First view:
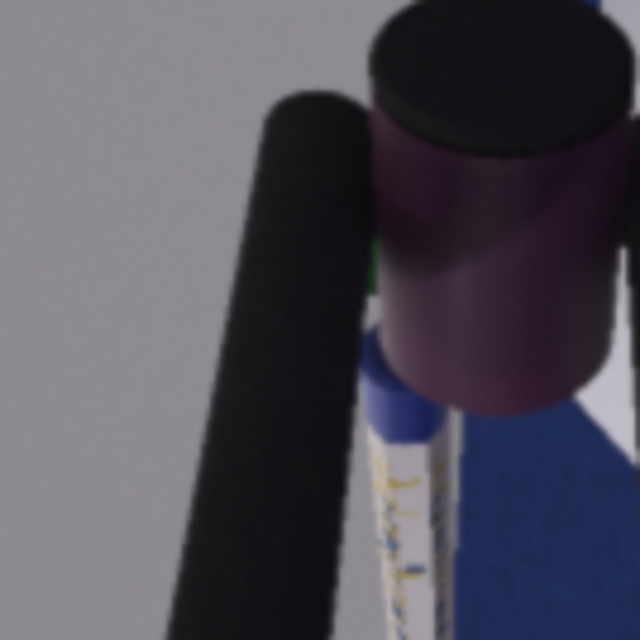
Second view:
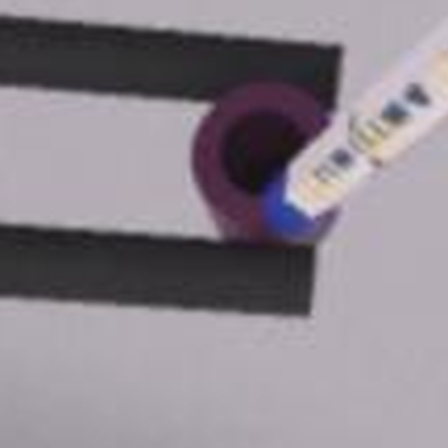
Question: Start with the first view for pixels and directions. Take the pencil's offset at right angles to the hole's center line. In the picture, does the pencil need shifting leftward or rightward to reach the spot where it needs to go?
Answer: It needs shifting rightward.
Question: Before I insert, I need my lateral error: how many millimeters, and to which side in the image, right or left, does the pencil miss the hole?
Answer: 10 mm, left
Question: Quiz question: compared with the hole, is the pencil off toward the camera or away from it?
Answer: Away from it
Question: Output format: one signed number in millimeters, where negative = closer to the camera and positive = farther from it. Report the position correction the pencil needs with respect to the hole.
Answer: -7
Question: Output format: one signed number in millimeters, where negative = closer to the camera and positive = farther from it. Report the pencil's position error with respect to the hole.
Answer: 7
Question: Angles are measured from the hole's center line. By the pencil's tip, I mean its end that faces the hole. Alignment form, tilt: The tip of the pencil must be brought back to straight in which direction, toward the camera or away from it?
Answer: The tip must be brought back 15° away from the camera.
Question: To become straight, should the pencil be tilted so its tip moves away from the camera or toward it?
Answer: It should be tilted so its tip moves away from the camera.
